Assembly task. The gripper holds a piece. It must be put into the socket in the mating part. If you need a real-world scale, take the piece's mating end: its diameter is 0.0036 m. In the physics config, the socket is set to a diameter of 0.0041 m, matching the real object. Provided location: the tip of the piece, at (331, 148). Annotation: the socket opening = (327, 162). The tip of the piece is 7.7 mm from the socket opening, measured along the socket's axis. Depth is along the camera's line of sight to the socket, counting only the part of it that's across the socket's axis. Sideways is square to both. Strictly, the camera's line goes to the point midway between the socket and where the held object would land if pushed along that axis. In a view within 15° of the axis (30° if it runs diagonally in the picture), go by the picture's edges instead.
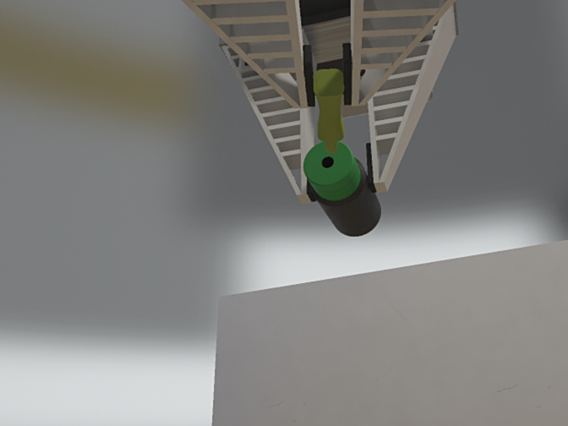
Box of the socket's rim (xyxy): [321, 156, 334, 168]
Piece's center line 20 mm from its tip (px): (329, 109)
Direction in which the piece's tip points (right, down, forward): [0.01, 0.39, 0.92]
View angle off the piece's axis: 31°
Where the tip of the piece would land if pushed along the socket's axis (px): (337, 160)
